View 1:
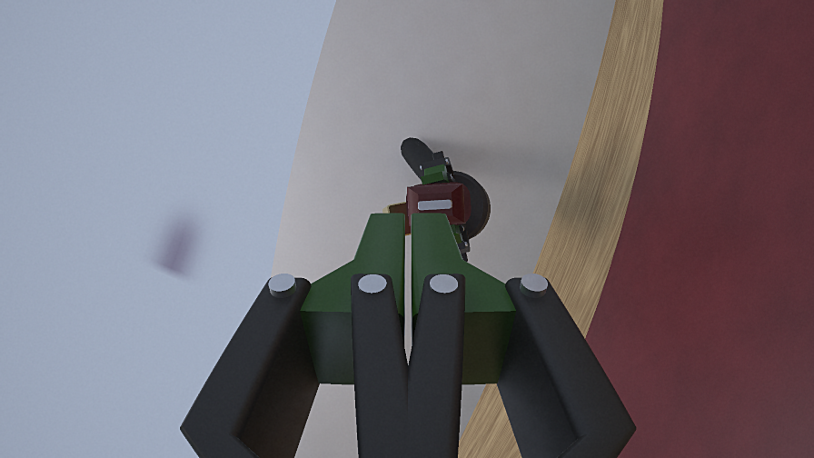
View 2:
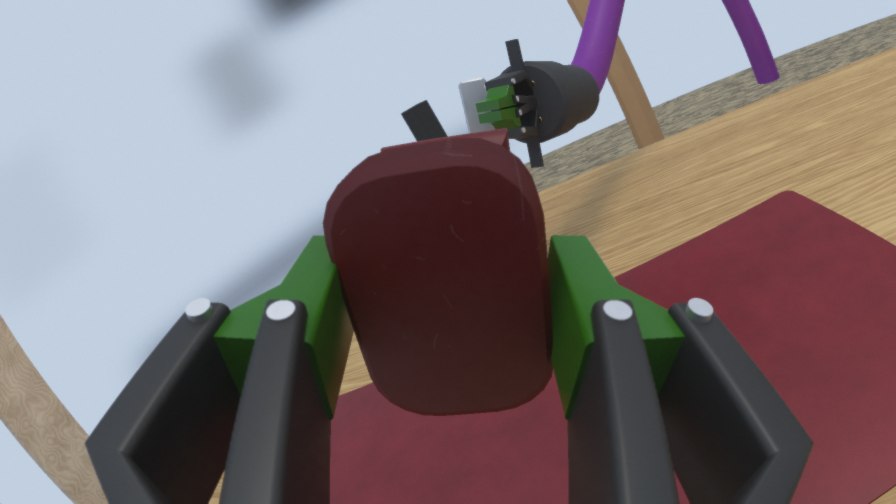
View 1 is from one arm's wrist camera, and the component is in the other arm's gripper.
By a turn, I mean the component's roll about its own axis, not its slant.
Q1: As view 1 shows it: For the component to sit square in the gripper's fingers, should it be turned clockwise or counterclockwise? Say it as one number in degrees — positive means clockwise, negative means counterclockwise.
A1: -10
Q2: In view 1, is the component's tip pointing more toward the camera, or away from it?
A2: Toward
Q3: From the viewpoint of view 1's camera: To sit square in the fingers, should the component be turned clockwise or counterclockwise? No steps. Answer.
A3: Counterclockwise
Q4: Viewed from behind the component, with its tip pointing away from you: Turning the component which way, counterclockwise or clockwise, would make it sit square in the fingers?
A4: Clockwise
